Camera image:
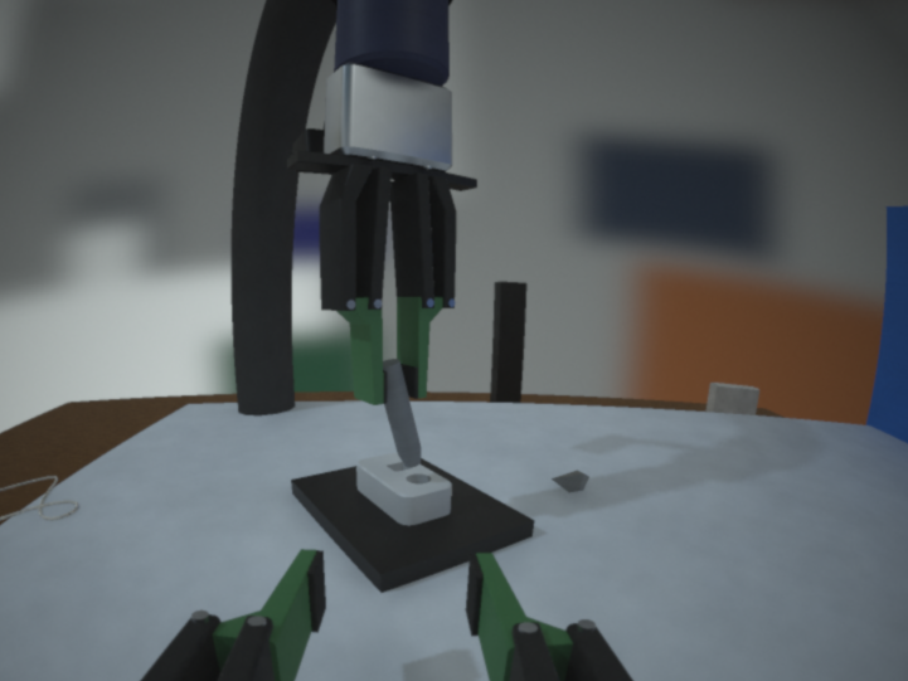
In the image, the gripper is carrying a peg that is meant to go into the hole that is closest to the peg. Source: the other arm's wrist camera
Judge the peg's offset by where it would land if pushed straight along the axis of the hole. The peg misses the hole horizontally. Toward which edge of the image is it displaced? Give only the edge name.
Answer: left

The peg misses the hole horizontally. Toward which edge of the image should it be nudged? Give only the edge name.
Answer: right

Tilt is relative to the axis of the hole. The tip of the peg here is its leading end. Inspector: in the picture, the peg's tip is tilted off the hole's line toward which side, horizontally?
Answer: Right

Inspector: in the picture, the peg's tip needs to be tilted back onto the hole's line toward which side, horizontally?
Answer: Left

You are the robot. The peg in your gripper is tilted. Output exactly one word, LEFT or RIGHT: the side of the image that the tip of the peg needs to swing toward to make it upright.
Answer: LEFT

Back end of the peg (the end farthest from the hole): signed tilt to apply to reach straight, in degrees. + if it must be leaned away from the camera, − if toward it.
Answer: 8.2°

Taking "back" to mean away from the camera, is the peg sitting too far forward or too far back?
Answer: too far forward
